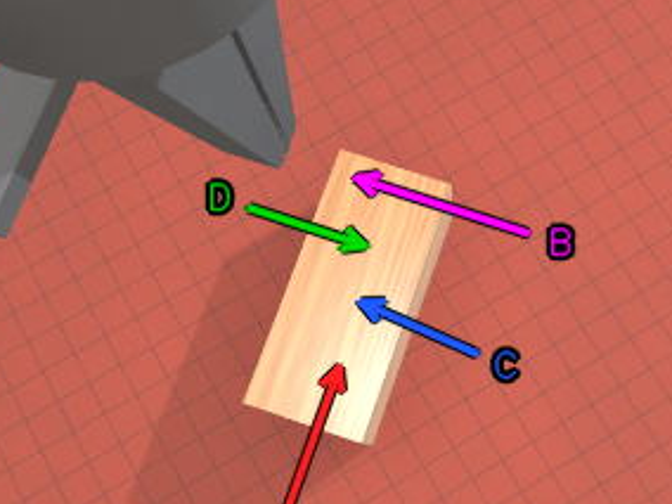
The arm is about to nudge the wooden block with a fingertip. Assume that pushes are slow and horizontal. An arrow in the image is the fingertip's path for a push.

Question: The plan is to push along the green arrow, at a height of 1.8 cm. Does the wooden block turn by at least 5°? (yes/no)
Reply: yes
